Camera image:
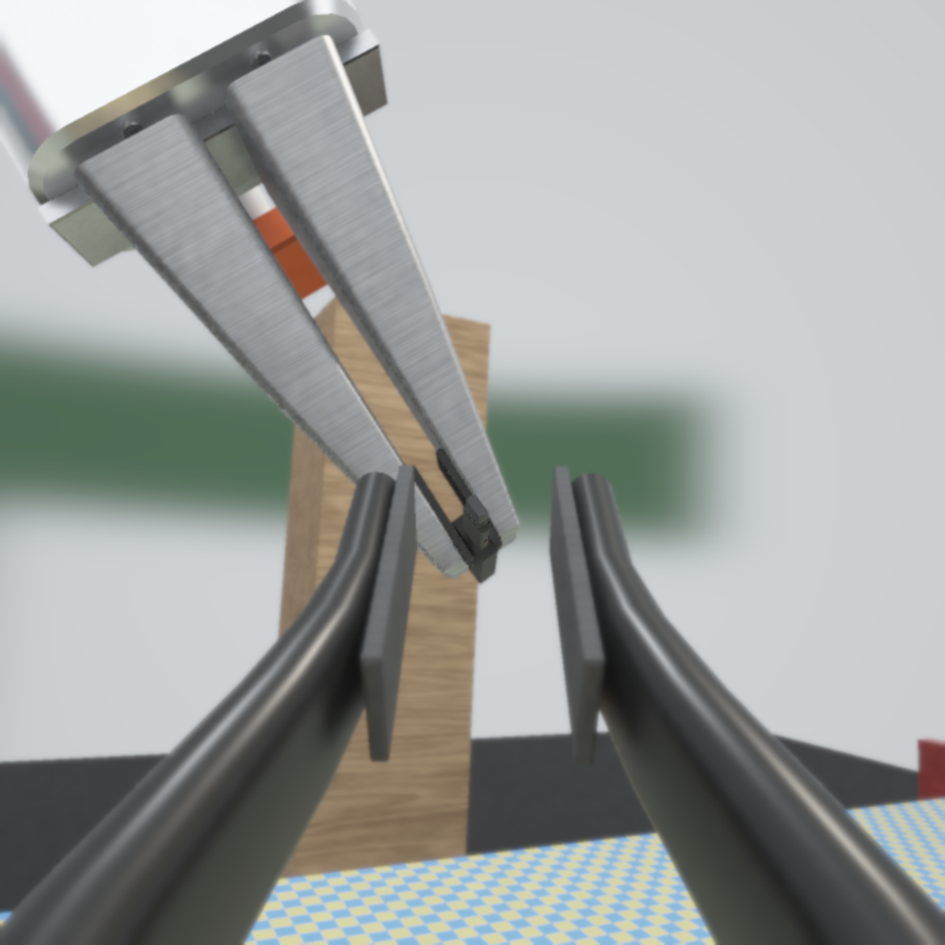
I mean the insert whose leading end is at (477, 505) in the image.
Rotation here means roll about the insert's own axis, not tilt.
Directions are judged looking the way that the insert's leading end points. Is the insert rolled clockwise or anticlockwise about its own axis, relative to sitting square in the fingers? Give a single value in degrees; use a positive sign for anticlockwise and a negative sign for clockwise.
-4.8
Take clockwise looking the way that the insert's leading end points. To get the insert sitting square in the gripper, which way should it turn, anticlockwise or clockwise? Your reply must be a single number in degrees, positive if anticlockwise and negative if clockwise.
4.8
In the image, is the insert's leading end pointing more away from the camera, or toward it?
Toward
